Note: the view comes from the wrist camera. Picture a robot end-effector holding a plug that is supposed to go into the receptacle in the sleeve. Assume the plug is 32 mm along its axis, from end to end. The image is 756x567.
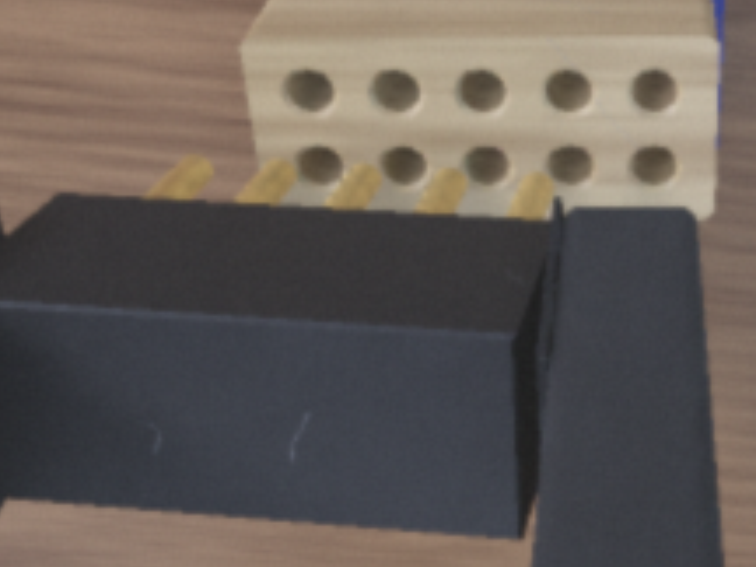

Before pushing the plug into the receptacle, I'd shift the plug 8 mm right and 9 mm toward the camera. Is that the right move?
Not yet. Tilt the plug's tail end 8 degrees right and 4 degrees away from the camera, pivoting on its leading end. Then make that move, and slide it straight in.
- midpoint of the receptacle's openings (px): [484, 131]
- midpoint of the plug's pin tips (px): [368, 217]
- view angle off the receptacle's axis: 29 degrees
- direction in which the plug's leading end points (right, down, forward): [0.11, -0.38, 0.92]
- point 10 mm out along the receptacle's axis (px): [473, 185]
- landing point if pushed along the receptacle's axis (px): [379, 185]
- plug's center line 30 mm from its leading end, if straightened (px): [293, 439]
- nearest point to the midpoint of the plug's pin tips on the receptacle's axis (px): [478, 162]
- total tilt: 9 degrees
